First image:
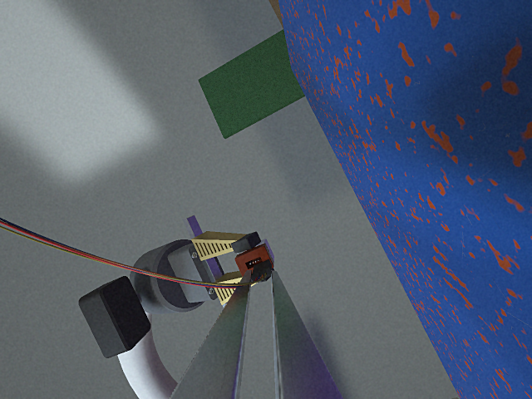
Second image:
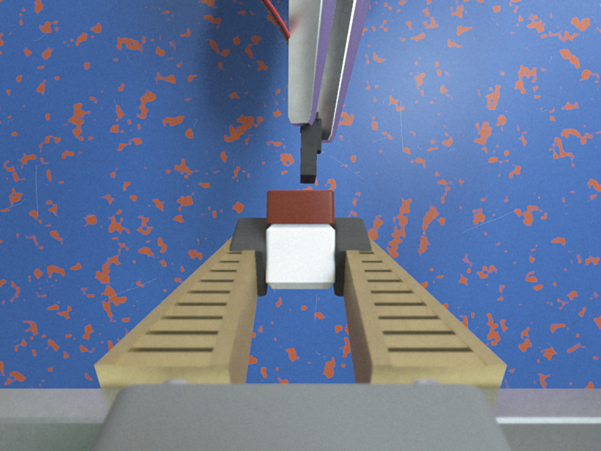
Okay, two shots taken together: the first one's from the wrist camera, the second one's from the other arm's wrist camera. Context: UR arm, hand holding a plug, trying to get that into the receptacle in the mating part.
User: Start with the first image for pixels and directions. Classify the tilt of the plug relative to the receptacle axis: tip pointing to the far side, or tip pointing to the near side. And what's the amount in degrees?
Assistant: 0.8° to the near side
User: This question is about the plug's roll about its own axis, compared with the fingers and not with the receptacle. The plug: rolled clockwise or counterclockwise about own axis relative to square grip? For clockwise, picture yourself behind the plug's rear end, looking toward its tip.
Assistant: Counterclockwise
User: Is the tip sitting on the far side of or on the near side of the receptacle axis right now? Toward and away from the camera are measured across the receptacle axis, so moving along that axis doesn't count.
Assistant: Near side
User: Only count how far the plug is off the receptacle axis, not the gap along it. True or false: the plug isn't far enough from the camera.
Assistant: True
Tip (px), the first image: (263, 265)
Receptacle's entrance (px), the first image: (254, 262)
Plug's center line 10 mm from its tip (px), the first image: (262, 270)
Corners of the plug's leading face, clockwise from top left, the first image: (254, 265), (269, 258), (271, 264), (256, 271)
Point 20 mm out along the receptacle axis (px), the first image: (250, 273)
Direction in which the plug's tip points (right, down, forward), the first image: [0.04, -0.09, 1.00]
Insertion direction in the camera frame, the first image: [0.05, -0.07, 1.00]
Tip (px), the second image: (307, 180)
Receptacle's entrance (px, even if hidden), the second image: (300, 197)
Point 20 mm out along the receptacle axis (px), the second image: (300, 126)
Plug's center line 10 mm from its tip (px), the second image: (308, 146)
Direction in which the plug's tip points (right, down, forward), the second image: [-0.02, 0.99, -0.10]
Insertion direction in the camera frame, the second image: [0.00, 1.00, -0.09]
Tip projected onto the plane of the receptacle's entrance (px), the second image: (307, 201)
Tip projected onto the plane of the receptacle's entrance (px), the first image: (263, 262)
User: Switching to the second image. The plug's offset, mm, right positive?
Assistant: 2.1 mm
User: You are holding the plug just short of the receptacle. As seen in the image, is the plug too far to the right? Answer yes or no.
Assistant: Yes
